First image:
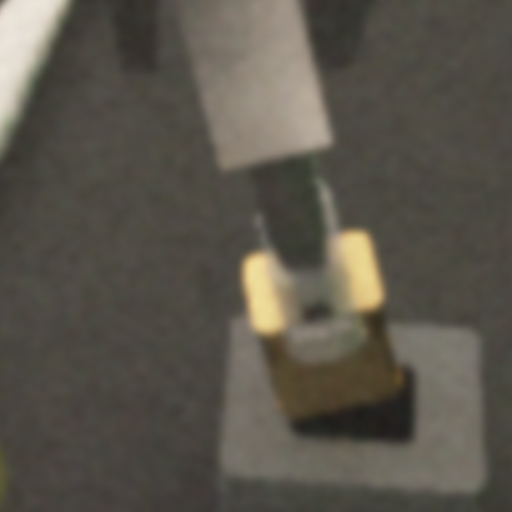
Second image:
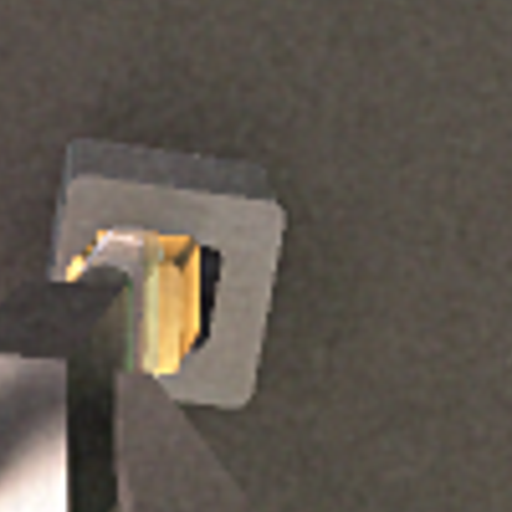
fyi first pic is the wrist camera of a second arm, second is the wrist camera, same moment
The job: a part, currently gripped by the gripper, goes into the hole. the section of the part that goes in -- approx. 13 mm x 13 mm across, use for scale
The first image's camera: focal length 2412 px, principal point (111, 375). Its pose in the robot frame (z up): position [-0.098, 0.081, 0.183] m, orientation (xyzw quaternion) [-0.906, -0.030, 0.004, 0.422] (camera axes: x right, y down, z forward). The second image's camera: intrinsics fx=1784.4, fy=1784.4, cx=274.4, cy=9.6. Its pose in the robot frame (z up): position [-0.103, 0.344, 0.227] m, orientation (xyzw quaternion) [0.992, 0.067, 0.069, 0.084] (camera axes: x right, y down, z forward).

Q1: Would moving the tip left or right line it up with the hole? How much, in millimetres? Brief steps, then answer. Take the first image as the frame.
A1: Tip at (335, 372), hole at (353, 399)
Gap along the axis ≈ 2.2 mm
Pushed straight in, it lands at (333, 388)
Its miss has a component of 21.1 px left
Scale that way ≈ 9.55 px/mm
Offset = 21.1 / 9.55 = 2.2 mm
Final answer: Right, 2.2 mm

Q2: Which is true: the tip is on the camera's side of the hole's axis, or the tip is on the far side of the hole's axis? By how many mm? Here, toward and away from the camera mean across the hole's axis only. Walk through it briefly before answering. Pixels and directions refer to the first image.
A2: The first image: tip at (335, 372), hole at (353, 399)
The second image: tip at (147, 284), hole at (161, 293)
Let g be the gap along the axis, d the offset away from the first image's camera, and s the offset to the right in the first image
s ≈ -2.2 mm
In the first image it looks 2.7 mm out along the axis: 0.76 g + 0.65 d = 2.7
In the second image it looks -1.4 mm out along the axis: 0.33 g - 0.87 d + 0.36 s = -1.4
Solving: g = 2.2 mm, d = 1.5 mm
Final answer: Far side, 1.5 mm

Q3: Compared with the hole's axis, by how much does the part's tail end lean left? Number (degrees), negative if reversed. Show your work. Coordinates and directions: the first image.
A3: Tip at (335, 372)
30 mm back along its center line: (275, 142)
If it were straight, that would be at (358, 137)
The difference has a component of 82.2 px left
At about 10.33 px/mm, that's 82.2 / 10.33 = 8.0 mm
Its tail end leans asin(8.0 / 30) = 15° that way, so its tip points right
Final answer: 15

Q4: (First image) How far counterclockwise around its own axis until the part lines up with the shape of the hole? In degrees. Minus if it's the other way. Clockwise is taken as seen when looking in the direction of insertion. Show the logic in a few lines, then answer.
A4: Across its tip, its midline runs from (277, 385) to (392, 358)
Matched to the hole, that would run from (277, 379) to (393, 364)
So it's rolled about 9° counterclockwise
Final answer: -9
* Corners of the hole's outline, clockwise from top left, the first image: (292, 355), (417, 364), (417, 446), (287, 436)
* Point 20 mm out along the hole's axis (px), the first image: (369, 248)
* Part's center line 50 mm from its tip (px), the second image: (34, 438)
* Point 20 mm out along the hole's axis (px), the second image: (172, 353)
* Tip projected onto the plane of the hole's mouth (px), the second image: (146, 278)
